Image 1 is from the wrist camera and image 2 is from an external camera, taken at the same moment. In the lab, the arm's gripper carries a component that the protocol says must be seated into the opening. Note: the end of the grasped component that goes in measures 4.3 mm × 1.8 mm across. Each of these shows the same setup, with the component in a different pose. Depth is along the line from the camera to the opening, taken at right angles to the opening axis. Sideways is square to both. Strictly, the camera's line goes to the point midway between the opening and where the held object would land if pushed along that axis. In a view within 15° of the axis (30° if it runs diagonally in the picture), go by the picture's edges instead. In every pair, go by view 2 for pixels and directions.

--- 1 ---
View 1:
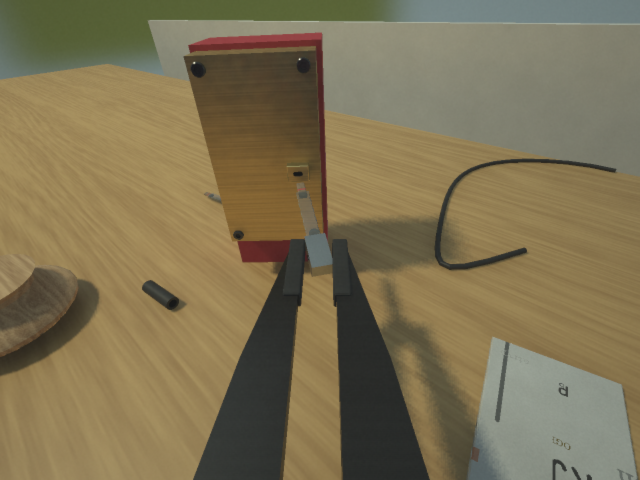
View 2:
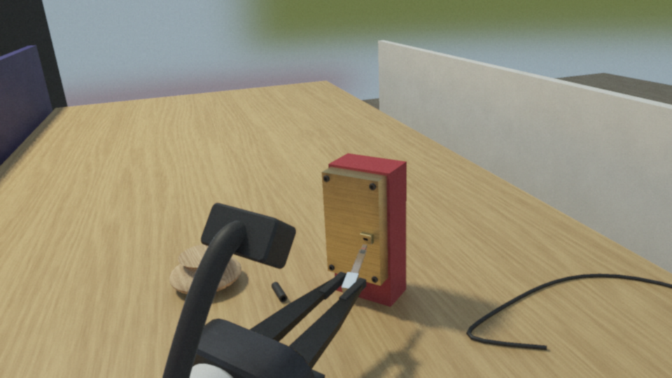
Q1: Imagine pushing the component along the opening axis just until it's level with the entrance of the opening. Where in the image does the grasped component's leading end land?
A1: (366, 243)

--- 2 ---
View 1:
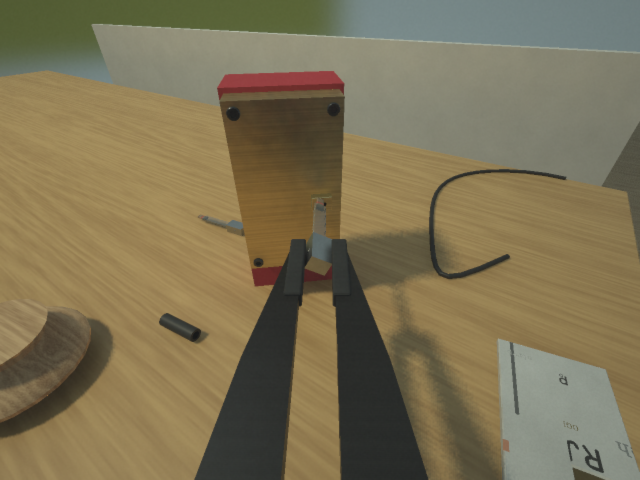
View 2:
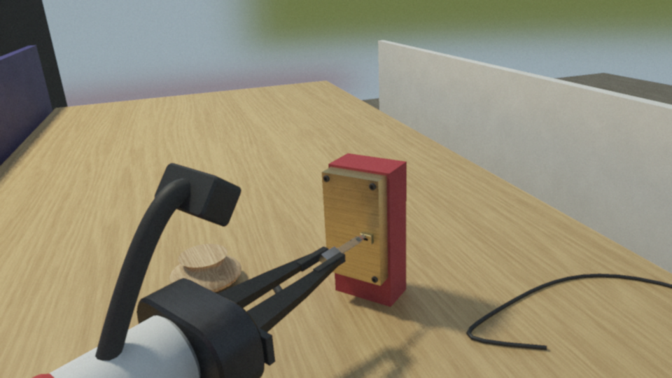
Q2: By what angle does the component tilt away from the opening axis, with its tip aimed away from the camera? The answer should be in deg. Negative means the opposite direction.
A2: -6
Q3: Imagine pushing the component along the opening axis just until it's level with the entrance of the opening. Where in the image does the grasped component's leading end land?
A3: (364, 235)

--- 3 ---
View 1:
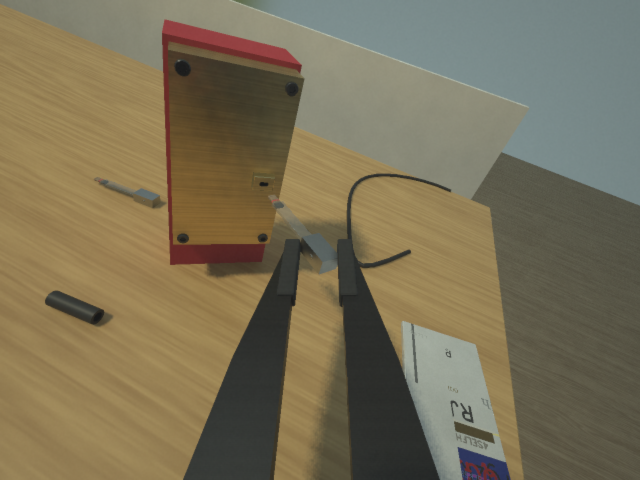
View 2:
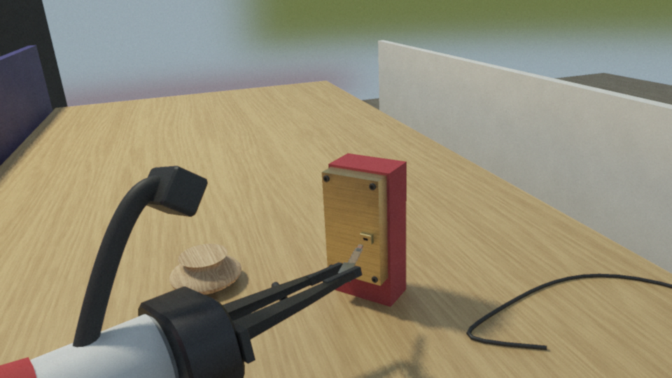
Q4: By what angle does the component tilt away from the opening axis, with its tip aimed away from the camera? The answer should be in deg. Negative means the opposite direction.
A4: 11
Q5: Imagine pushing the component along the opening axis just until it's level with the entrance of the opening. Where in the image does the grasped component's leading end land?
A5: (367, 239)

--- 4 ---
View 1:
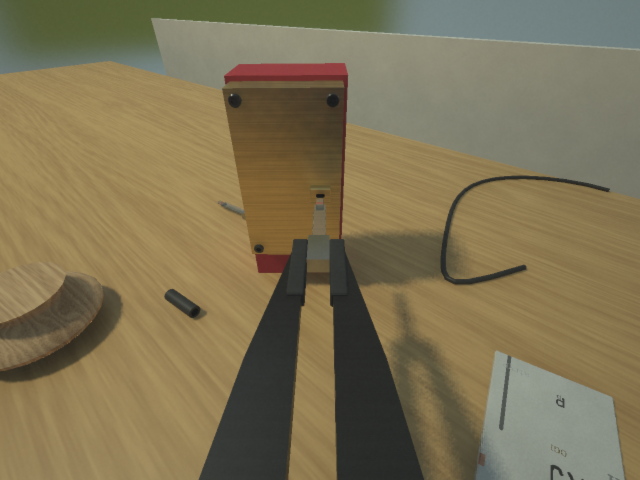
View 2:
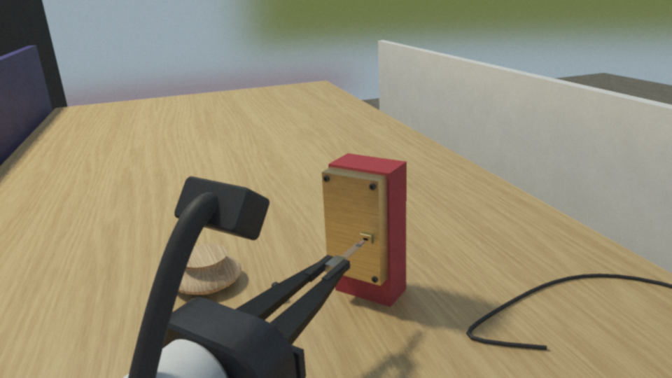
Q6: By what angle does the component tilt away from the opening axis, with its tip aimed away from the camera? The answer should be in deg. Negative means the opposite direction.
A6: 0
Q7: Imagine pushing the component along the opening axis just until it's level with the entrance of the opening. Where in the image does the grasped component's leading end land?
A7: (365, 239)

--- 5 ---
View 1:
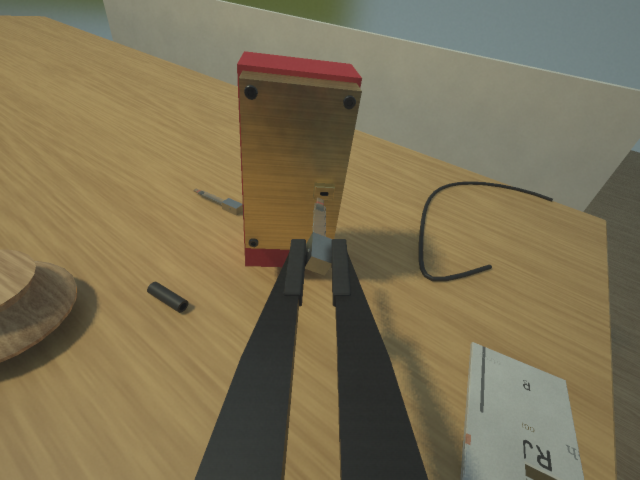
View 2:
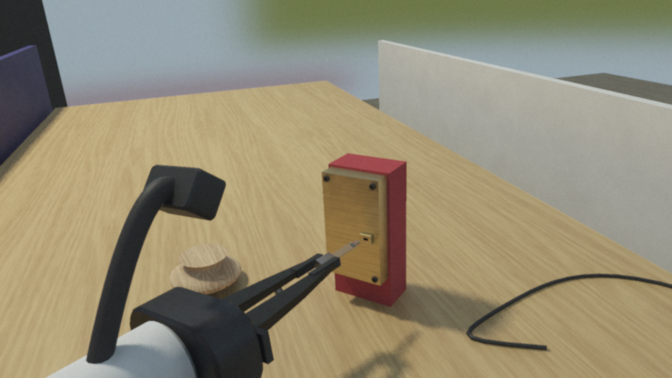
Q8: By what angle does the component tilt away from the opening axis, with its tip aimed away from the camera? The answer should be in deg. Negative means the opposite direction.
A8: -3
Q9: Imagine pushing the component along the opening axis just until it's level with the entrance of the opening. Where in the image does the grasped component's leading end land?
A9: (362, 238)

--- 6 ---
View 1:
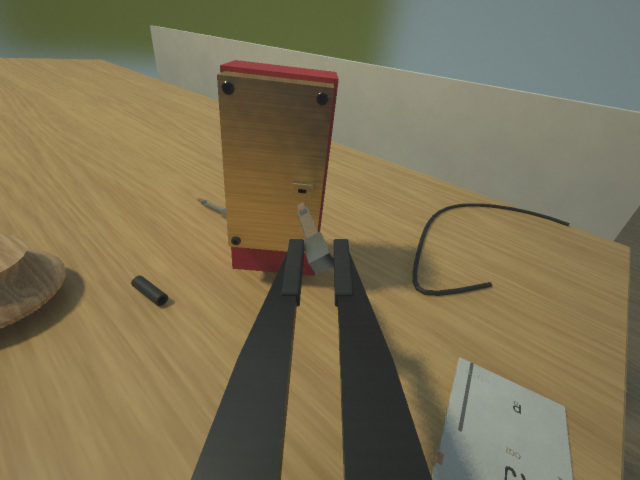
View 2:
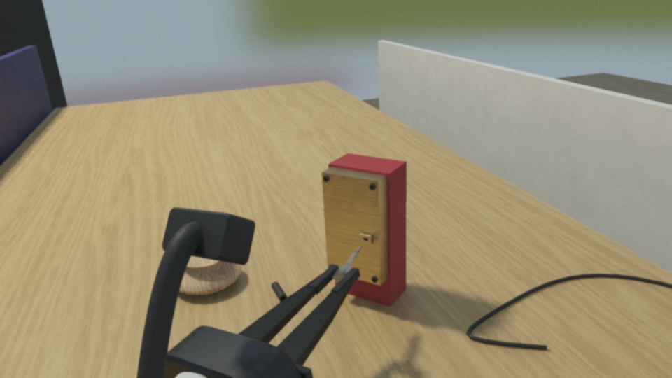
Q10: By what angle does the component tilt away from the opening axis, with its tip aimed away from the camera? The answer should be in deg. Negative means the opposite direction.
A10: 10
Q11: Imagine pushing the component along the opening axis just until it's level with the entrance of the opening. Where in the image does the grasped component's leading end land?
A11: (365, 242)
